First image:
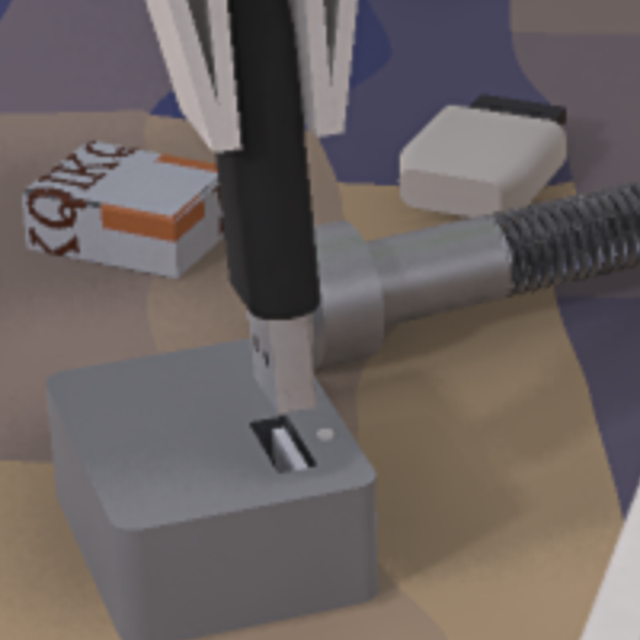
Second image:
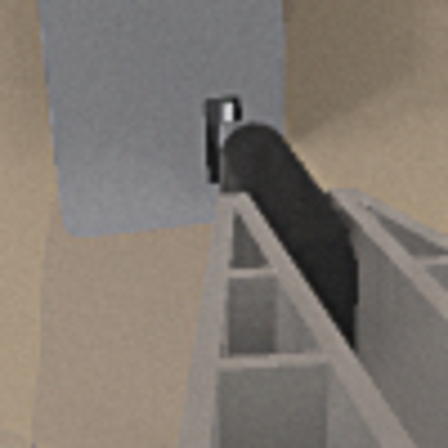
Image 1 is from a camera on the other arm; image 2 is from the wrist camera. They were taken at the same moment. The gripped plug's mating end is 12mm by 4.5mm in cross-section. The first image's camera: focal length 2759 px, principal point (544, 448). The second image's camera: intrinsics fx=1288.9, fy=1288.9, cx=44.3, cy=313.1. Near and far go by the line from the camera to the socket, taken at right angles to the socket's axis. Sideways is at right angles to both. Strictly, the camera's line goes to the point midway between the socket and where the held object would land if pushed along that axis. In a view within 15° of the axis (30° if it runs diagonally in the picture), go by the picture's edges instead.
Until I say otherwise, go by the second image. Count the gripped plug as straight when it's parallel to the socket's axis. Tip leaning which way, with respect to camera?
Away from the camera.

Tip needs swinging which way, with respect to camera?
Toward the camera.
